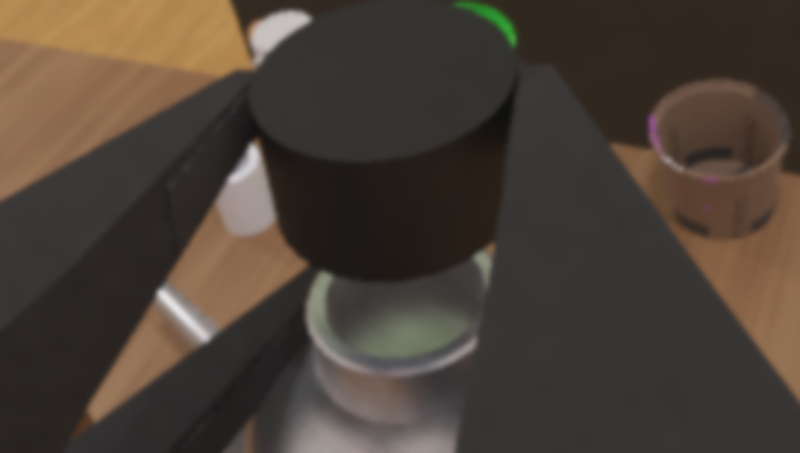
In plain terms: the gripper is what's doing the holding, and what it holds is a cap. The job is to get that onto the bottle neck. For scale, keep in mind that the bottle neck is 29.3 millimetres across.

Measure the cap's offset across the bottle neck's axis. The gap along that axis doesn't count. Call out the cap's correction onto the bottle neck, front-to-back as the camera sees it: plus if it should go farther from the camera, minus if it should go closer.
-1.7 mm

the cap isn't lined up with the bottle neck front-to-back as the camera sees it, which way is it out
back, away from the camera

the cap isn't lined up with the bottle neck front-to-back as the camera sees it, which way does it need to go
forward, toward the camera

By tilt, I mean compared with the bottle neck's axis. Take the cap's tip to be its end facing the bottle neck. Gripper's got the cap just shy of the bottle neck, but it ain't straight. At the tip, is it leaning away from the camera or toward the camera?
Away

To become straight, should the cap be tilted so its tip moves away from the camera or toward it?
It should be tilted so its tip moves toward the camera.

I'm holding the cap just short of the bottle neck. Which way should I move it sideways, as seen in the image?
Left.
